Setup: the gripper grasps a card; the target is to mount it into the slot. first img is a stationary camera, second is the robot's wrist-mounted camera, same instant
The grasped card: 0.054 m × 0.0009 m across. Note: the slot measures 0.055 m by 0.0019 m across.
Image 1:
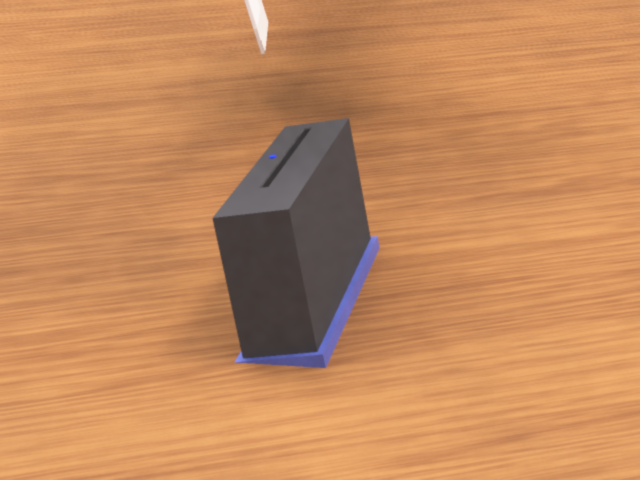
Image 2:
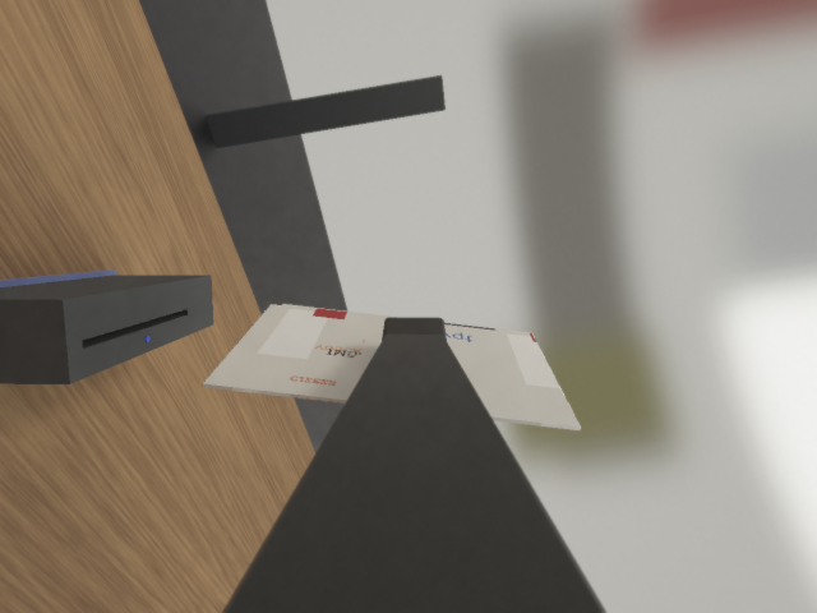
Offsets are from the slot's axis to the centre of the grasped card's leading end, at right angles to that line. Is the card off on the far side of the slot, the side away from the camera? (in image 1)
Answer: Yes
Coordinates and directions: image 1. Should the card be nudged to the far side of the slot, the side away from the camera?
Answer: No
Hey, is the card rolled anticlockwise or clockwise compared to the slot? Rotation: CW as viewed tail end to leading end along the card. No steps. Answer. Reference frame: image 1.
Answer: anticlockwise
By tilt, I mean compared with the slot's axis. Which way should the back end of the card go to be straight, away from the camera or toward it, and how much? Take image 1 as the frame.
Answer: Toward the camera, 2 degrees.
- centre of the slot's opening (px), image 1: [287, 155]
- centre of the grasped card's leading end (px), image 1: [265, 37]
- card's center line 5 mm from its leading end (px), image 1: [259, 20]
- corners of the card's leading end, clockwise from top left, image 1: [265, 24], [268, 23], [265, 53], [261, 54]
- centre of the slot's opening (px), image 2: [145, 325]
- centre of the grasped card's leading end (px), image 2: [243, 337]
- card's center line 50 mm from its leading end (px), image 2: [423, 357]
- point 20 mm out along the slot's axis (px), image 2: [214, 325]
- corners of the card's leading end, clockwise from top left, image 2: [271, 303], [270, 306], [204, 384], [204, 380]
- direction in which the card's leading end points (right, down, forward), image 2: [-0.99, -0.12, -0.01]
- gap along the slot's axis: 31 mm
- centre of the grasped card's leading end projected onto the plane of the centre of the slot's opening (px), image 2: [130, 336]
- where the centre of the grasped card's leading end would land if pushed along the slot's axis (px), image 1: [287, 148]
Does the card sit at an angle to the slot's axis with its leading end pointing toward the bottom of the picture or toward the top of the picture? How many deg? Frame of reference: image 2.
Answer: up, 6°
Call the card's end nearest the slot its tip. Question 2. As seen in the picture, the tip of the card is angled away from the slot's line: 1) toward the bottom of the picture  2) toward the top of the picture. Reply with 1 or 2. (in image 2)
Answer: 2
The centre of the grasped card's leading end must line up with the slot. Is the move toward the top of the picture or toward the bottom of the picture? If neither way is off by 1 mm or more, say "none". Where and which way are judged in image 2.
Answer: up
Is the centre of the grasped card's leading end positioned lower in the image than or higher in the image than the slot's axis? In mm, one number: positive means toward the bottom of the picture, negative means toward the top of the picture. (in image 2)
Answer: 3
